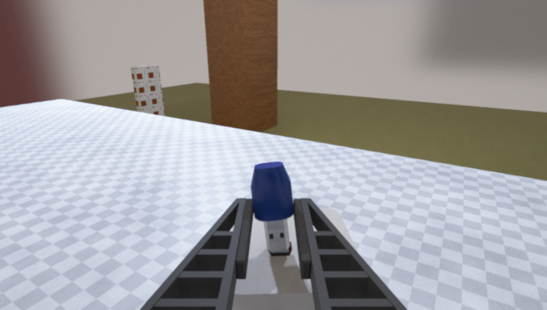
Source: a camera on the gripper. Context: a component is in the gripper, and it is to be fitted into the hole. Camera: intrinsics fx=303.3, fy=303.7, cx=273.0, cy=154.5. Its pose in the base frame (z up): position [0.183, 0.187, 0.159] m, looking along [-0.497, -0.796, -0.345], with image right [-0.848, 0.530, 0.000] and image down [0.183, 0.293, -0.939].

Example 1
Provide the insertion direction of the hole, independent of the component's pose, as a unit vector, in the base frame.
[0.00, 0.00, -1.00]

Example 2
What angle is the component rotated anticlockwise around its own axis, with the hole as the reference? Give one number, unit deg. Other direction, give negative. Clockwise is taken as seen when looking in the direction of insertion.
-2

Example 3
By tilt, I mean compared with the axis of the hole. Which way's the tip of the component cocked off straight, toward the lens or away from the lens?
Toward

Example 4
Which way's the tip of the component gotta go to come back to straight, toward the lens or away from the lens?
Away

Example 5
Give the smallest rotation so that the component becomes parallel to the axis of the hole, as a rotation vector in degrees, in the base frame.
[-12, -1, 0]

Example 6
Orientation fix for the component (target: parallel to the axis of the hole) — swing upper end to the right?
yes

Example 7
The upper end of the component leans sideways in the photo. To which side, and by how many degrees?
Left, 7°

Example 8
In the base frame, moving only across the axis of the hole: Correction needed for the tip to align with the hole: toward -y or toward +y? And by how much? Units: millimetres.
1.6 mm -y

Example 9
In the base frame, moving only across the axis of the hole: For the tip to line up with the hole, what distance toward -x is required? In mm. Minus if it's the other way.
1.6

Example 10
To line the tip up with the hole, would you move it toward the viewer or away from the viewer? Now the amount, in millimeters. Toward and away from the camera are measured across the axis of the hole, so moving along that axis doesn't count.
2.2 mm away

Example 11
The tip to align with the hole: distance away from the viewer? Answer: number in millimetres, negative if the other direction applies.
2.2

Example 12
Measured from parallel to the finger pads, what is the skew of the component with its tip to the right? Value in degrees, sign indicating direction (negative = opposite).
7
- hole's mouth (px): [279, 248]
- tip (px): [278, 246]
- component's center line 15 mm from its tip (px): [273, 205]
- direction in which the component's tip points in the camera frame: [0.12, 0.98, 0.18]
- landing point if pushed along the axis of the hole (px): [278, 252]
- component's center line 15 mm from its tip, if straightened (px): [278, 208]
